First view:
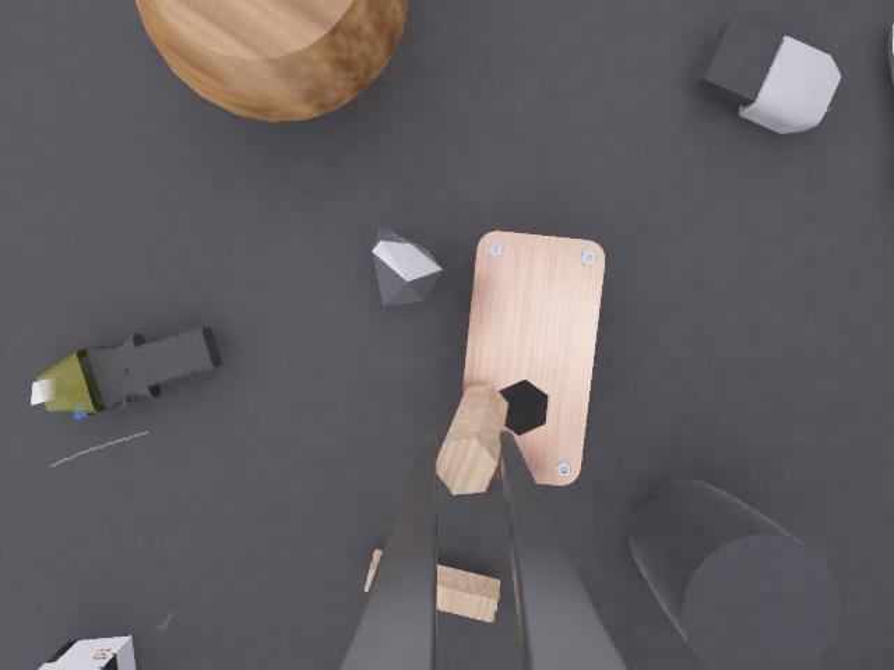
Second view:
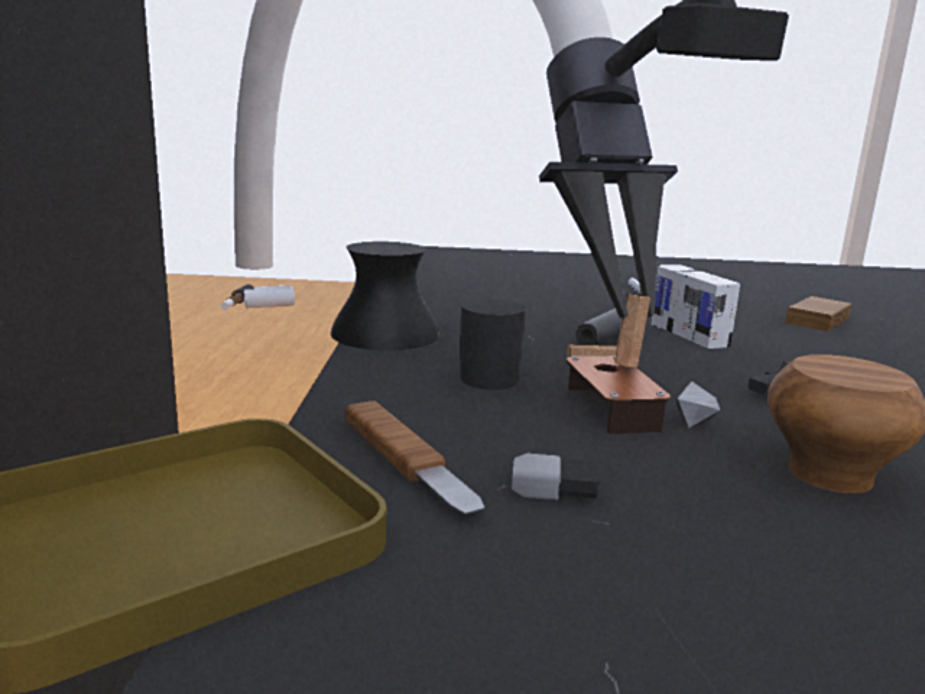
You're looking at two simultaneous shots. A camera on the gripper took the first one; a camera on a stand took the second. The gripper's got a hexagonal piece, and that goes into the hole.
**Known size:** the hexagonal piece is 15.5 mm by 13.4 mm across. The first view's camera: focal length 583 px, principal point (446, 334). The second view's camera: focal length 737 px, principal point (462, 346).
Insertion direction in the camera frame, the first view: [0.00, -0.07, 1.00]
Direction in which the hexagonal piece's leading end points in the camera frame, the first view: [0.16, -0.21, 0.96]
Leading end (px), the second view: (625, 365)
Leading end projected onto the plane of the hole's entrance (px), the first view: (482, 404)
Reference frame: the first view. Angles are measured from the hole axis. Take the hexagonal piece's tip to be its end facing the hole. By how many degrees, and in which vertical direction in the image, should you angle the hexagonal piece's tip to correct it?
8.0° down
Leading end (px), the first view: (483, 405)
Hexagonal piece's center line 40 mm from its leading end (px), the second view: (637, 302)
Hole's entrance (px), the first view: (522, 407)
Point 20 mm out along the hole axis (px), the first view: (531, 421)
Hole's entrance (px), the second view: (607, 368)
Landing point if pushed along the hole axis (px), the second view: (625, 367)
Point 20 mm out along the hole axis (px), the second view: (610, 337)
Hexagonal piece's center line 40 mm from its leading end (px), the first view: (466, 460)
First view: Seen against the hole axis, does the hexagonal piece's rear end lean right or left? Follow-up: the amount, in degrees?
Left, 9.4 deg
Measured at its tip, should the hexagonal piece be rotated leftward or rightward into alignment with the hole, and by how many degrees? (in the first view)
Leftward, 9.4°
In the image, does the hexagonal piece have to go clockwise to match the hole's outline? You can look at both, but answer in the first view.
No.
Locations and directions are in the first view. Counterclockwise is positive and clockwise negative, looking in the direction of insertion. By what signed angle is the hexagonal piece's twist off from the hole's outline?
-15.3°
